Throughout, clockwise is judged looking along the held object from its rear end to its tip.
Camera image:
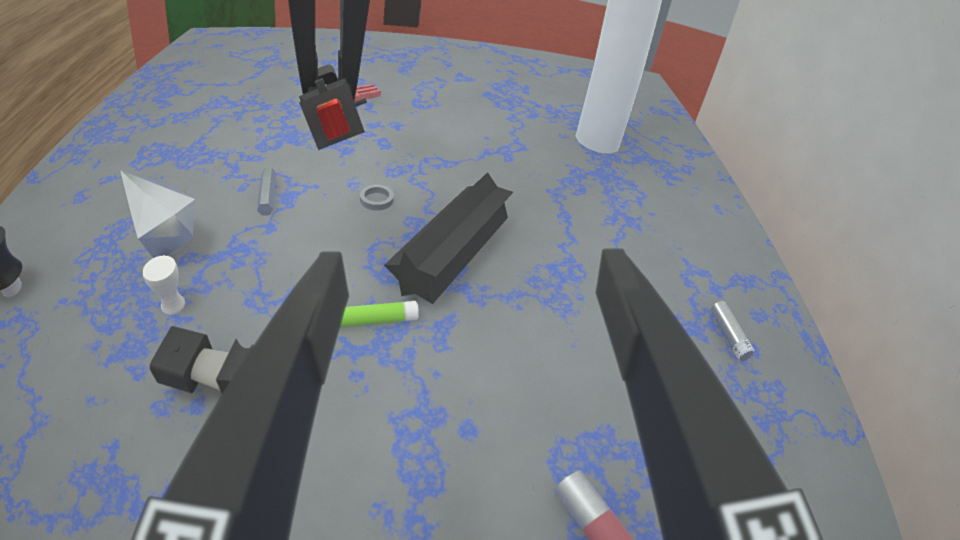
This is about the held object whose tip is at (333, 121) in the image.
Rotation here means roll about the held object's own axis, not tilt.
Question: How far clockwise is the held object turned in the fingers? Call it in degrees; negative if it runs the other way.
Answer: 18
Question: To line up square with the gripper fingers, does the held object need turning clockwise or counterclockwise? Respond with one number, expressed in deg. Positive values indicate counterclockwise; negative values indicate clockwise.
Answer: 18
